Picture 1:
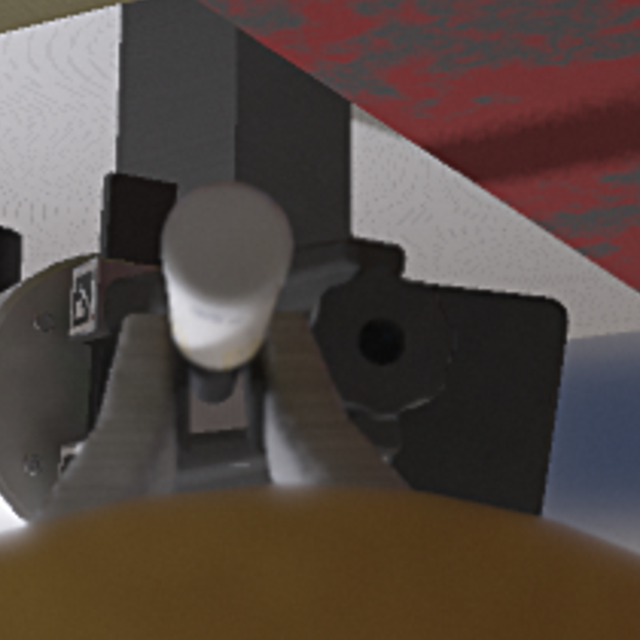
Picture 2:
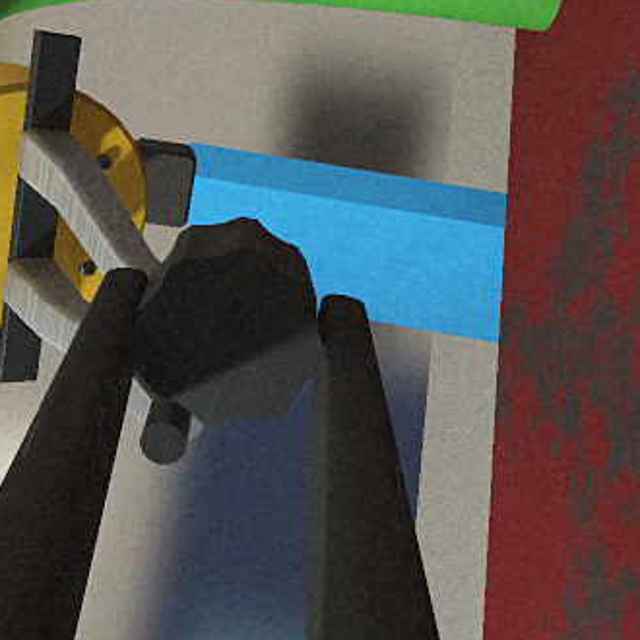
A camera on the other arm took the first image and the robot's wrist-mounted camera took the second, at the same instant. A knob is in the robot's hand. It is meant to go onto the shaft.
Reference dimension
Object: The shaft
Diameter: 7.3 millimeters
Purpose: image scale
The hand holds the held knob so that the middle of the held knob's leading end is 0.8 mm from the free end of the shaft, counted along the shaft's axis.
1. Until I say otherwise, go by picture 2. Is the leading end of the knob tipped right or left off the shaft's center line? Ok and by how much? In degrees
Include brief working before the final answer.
Leading end at (231, 295)
10 mm back along its center line: (230, 320)
If it were straight, that would be at (228, 320)
The difference has a component of 2.0 px right
At about 7.55 px/mm, that's 2.0 / 7.55 = 0.3 mm
Its back end leans asin(0.3 / 10) = 2° that way, so its leading end points left
Answer: Left, 2°

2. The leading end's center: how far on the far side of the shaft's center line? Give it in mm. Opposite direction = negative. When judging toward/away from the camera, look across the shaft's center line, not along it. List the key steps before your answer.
Leading end at (231, 295), shaft at (162, 444)
Gap along the axis ≈ 0.8 mm
Pushed straight on, it lands at (231, 293)
Its miss has a component of 161.2 px to the near side
Scale that way ≈ 6.05 px/mm
Offset = 161.2 / 6.05 = 26.6 mm
Answer: -26.6
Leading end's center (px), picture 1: (381, 341)
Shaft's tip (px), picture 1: (213, 380)
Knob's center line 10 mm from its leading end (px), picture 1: (373, 349)
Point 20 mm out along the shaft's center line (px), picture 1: (211, 395)
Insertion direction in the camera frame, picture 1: [-0.01, -0.14, -0.99]
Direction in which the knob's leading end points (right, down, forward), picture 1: [-0.02, -0.12, -0.99]
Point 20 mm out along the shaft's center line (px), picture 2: (143, 523)
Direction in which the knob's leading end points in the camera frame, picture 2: [0.06, -0.26, 0.96]
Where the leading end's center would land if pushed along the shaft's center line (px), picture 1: (382, 340)
